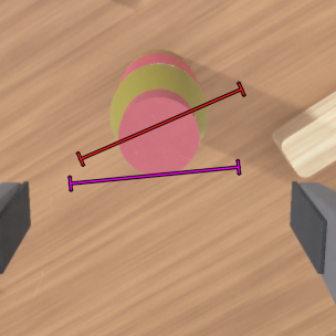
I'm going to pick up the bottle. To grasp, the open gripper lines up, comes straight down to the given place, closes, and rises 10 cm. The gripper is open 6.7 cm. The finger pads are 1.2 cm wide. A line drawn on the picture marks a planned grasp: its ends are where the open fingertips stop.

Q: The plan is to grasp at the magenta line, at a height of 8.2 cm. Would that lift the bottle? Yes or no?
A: No
